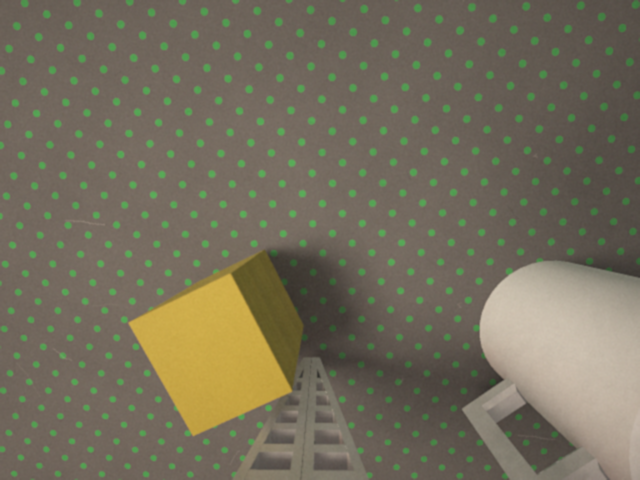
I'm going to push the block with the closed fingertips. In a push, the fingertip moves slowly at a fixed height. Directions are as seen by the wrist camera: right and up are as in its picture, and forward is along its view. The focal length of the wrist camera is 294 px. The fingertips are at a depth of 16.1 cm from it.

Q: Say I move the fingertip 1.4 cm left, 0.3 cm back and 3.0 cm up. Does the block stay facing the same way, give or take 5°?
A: No
